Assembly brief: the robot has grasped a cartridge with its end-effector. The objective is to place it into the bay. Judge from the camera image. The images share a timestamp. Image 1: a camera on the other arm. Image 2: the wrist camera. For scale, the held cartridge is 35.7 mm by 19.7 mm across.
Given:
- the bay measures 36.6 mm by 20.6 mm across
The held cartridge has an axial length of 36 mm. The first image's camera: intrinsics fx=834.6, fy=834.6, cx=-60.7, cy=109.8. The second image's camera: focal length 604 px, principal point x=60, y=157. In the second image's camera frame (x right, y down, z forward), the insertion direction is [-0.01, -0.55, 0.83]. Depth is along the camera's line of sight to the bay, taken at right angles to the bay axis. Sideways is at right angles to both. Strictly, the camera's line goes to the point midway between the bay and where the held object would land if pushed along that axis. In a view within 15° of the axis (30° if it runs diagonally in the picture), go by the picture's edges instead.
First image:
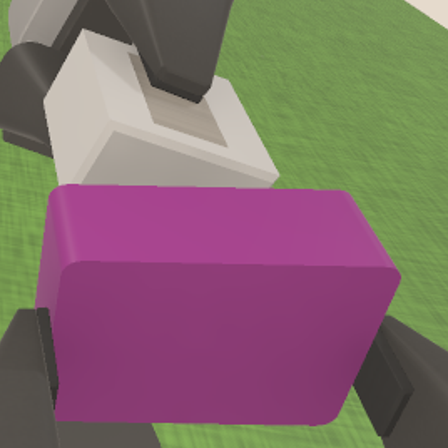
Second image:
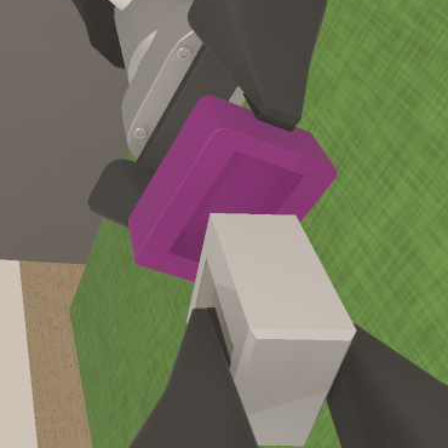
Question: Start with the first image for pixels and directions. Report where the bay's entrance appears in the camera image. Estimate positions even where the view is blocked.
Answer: x=174, y=267
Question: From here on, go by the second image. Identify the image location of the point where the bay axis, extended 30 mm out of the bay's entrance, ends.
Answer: x=265, y=299
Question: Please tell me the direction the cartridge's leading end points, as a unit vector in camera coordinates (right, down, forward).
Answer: [0.00, -0.55, 0.84]
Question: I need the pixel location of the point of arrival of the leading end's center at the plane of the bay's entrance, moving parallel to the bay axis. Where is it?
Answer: x=219, y=221
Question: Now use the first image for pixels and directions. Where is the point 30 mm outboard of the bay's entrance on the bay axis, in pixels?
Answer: x=140, y=160
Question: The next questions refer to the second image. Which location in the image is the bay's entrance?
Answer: x=233, y=215
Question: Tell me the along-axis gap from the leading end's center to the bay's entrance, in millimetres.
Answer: 18 mm
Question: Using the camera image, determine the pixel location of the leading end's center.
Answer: x=236, y=267
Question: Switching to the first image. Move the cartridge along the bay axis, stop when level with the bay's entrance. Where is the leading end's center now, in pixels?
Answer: x=194, y=258
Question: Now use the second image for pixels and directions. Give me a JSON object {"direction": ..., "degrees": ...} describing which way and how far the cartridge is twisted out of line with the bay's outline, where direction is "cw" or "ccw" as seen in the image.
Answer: {"direction": "ccw", "degrees": 20}
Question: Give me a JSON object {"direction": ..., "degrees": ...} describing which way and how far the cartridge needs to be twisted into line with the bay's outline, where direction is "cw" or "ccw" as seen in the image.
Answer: {"direction": "cw", "degrees": 20}
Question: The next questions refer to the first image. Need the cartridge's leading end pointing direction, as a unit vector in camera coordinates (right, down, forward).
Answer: [0.00, 0.56, -0.83]
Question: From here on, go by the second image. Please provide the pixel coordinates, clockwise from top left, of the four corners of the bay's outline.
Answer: x=235, y=150, x=304, y=175, x=231, y=272, x=167, y=252
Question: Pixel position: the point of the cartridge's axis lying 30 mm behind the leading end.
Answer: x=272, y=370
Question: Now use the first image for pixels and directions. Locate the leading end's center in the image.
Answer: x=171, y=191
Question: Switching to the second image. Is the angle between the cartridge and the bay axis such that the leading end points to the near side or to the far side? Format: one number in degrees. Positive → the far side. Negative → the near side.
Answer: 0
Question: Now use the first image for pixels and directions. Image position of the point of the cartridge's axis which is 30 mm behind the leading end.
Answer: x=139, y=102
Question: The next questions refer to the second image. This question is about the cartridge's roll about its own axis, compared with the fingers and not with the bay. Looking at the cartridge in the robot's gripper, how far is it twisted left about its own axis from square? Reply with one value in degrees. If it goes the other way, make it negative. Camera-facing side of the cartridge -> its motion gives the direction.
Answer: -2
